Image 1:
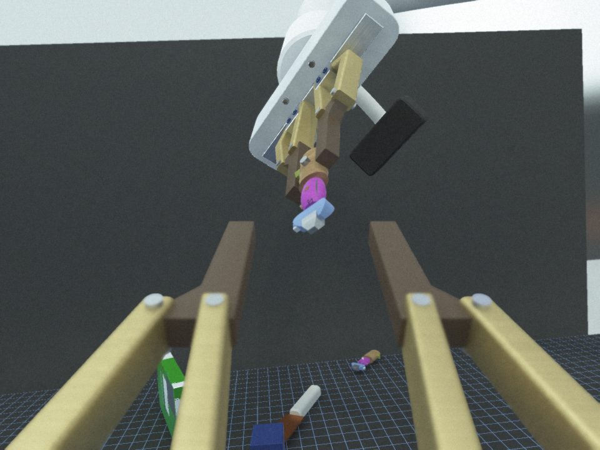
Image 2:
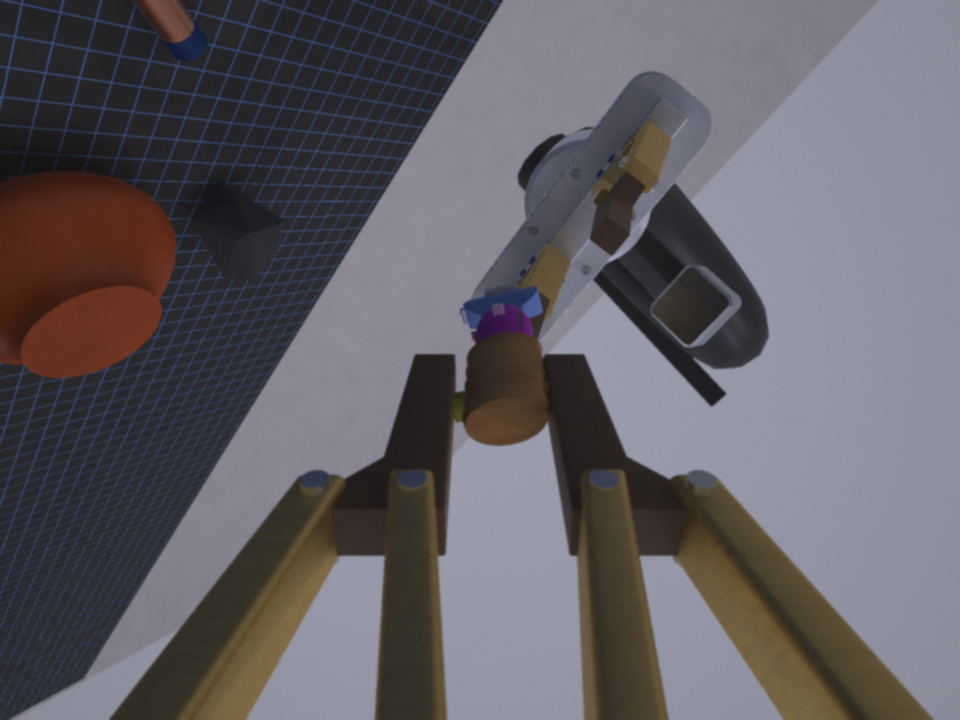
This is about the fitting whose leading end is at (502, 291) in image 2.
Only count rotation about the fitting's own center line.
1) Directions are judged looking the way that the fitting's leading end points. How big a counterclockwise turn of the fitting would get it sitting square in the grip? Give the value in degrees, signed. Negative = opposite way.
-13.9
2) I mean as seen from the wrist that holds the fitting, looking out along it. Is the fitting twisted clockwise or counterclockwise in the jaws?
Counterclockwise
